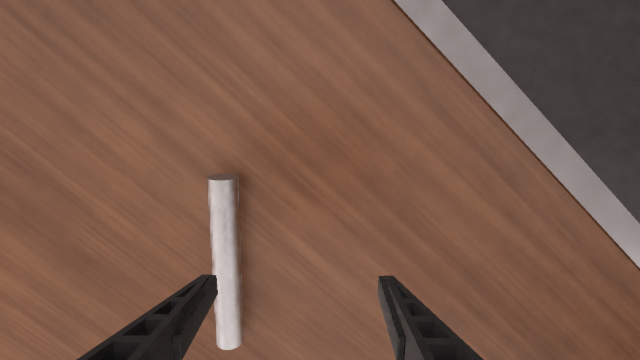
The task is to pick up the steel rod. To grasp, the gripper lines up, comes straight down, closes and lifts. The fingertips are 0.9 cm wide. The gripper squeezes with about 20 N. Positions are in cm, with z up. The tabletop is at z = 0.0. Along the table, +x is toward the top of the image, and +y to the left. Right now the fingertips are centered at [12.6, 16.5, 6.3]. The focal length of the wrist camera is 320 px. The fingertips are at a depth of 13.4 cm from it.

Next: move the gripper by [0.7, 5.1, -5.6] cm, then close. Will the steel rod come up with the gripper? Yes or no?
Yes

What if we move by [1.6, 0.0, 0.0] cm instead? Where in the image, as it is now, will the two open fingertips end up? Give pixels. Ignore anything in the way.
[215, 249] and [379, 250]

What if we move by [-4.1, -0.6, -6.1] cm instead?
[262, 288] and [368, 289]

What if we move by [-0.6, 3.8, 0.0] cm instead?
[129, 296] and [287, 297]

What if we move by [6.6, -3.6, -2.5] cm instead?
[304, 120] and [455, 121]

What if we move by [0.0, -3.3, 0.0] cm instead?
[296, 284] and [456, 285]

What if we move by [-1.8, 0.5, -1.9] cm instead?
[222, 296] and [359, 297]

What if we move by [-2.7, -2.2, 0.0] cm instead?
[273, 339] and [426, 341]
